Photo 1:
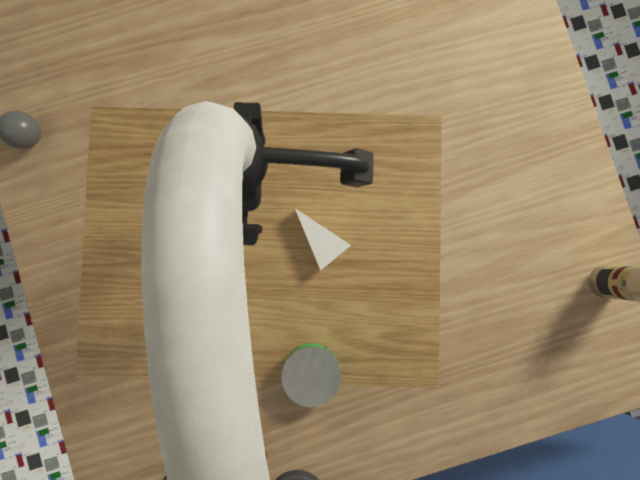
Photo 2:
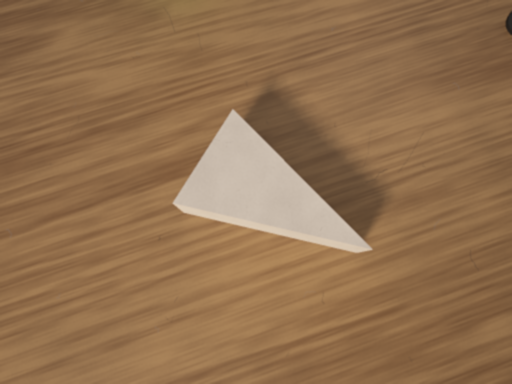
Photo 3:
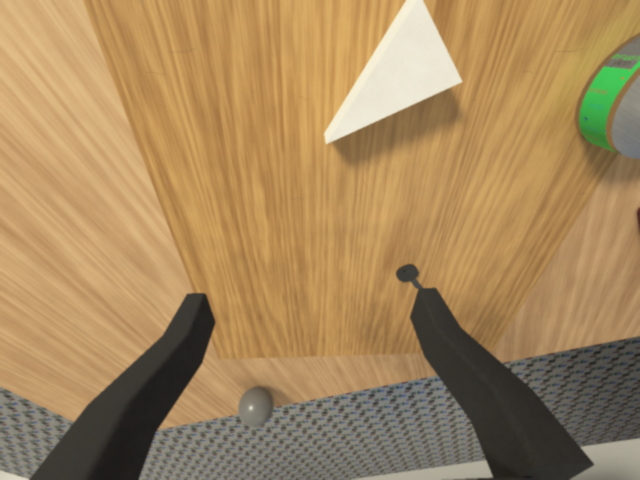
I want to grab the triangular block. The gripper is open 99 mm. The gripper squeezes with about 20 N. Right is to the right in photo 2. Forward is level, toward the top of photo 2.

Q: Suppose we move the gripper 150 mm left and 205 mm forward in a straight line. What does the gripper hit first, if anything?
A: Nothing
